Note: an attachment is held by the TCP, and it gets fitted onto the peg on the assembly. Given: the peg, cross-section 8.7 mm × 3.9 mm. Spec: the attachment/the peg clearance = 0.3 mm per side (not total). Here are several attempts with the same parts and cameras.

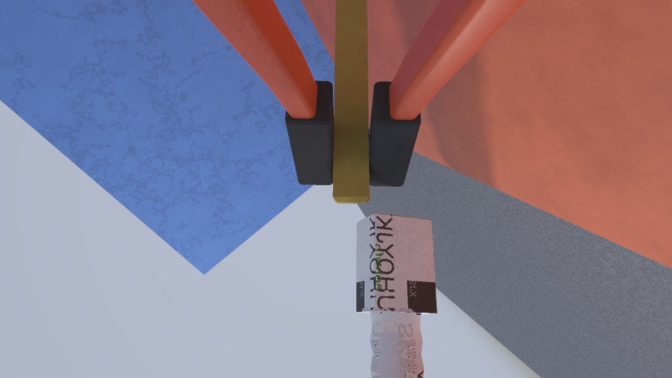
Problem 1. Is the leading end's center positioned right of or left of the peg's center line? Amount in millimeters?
10 mm right

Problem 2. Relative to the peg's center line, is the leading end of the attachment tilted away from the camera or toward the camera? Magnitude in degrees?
4 degrees away
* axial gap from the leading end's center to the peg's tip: 4 mm

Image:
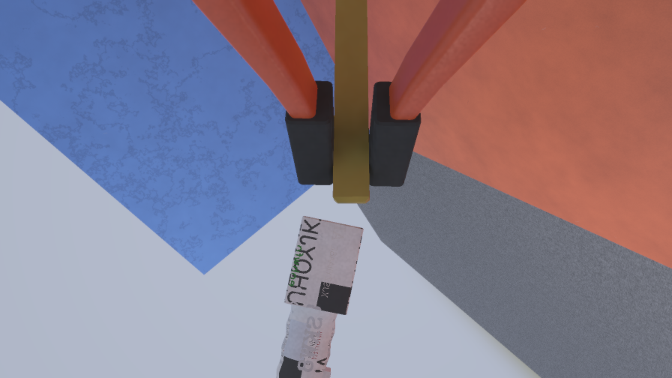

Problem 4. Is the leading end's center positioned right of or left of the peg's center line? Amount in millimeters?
5 mm left

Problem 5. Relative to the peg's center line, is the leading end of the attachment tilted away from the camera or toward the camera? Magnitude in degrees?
10 degrees toward
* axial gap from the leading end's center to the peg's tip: 3 mm

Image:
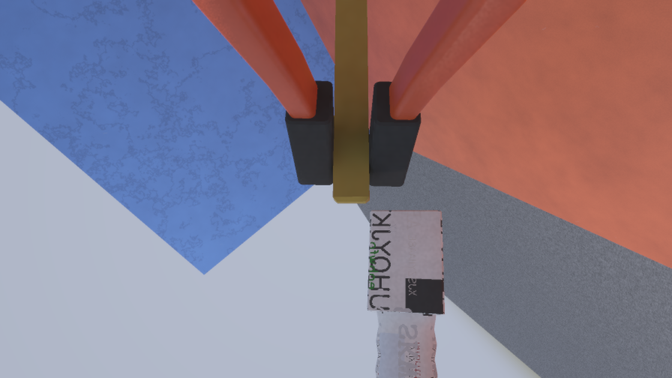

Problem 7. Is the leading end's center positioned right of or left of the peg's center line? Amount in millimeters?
13 mm right

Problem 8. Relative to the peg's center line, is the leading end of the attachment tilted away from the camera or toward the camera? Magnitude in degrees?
4 degrees away
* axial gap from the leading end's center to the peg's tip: 4 mm

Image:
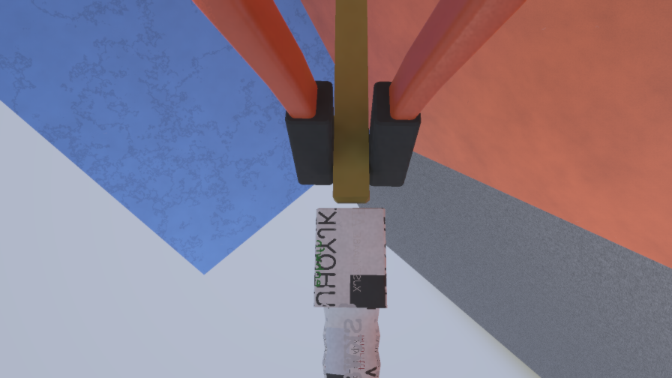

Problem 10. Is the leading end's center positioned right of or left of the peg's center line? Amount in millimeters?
0 mm

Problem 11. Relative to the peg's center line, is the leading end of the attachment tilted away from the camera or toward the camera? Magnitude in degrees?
0 degrees
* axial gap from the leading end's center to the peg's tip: 2 mm

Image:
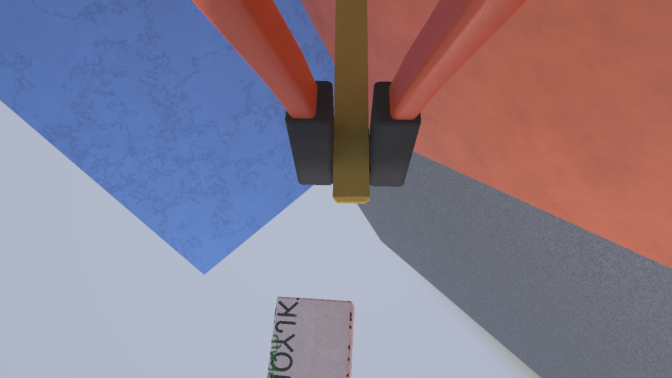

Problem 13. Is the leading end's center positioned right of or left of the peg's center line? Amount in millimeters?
7 mm left

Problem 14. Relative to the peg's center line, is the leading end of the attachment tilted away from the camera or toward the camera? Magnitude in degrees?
6 degrees away
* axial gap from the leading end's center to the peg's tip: 23 mm

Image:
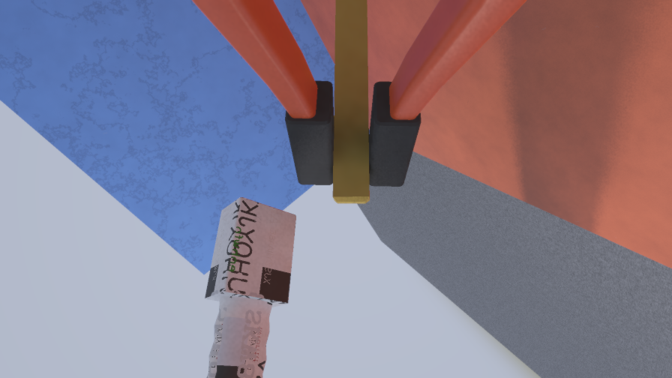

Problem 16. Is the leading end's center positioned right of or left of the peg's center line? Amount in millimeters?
22 mm left

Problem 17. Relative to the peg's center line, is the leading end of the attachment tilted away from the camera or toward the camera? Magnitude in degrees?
11 degrees away
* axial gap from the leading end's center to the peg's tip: 2 mm

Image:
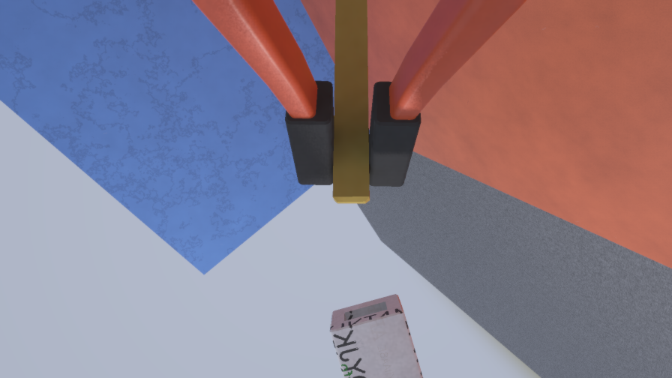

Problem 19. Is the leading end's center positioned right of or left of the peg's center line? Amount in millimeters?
3 mm right

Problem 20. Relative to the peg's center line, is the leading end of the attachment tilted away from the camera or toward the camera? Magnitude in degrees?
20 degrees toward
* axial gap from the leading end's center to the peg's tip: 25 mm
